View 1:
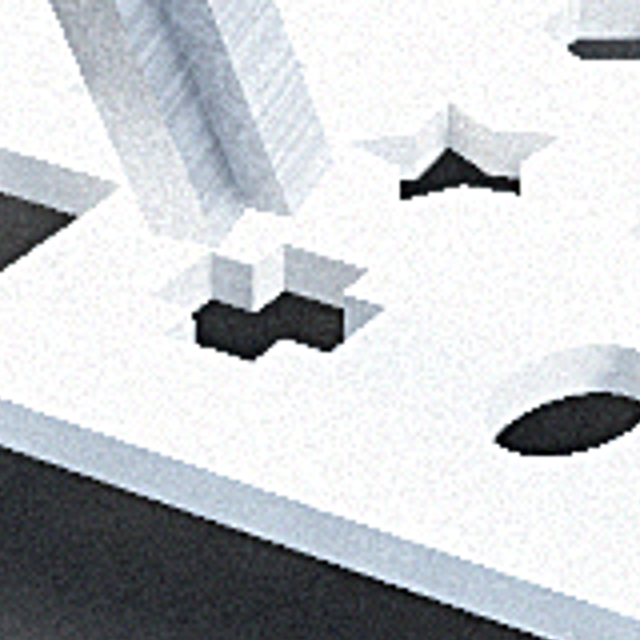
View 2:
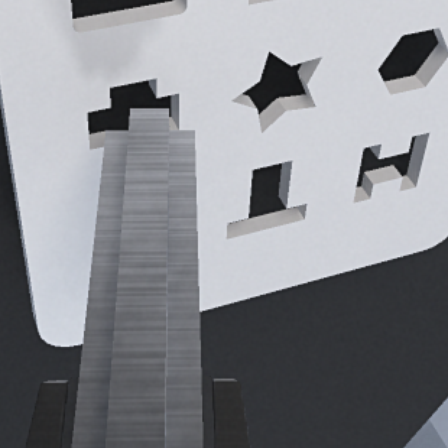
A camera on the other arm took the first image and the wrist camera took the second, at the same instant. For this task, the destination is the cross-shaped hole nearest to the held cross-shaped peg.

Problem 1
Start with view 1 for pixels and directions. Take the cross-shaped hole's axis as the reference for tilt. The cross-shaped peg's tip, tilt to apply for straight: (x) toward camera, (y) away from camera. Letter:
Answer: x

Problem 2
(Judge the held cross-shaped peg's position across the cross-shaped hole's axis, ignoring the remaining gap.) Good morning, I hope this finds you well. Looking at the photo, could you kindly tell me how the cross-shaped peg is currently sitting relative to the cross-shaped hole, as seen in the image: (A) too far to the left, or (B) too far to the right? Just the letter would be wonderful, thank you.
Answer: A

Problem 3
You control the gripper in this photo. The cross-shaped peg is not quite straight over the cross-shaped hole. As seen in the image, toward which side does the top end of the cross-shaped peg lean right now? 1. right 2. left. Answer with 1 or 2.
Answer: 2

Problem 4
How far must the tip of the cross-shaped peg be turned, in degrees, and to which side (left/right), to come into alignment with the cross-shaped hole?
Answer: 16.0 degrees, left

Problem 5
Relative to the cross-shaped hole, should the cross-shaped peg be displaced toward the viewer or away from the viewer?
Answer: Toward the viewer

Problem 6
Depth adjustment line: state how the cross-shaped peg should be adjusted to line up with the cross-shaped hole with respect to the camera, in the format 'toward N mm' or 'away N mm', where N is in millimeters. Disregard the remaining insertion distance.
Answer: toward 1.4 mm
